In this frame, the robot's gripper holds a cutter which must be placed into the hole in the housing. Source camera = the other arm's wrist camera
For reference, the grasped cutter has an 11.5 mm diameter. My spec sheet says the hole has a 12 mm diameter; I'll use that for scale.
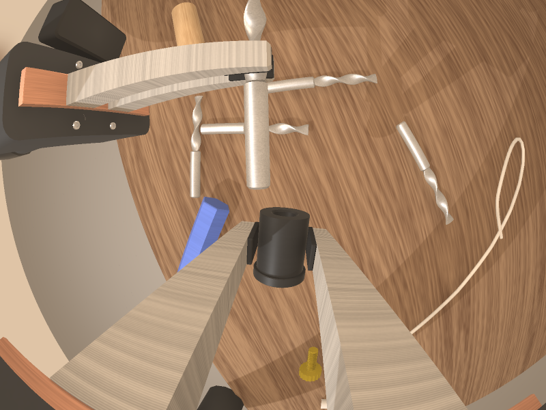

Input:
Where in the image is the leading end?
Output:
(258, 187)
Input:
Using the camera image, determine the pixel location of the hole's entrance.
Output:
(285, 212)
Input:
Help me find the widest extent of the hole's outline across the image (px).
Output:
24 px
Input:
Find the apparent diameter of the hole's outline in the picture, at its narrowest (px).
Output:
6 px
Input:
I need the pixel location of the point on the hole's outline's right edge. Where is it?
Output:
(296, 213)
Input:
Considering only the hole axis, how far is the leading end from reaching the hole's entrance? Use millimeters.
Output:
11.5 mm
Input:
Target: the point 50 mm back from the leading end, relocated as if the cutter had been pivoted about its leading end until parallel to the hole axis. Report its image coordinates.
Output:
(266, 86)
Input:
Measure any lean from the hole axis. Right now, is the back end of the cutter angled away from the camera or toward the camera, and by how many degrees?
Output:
Toward the camera, 2.6 degrees
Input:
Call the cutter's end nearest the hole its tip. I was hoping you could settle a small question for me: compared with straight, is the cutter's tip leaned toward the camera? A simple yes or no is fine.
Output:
No
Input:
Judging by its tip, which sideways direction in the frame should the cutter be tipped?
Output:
Left
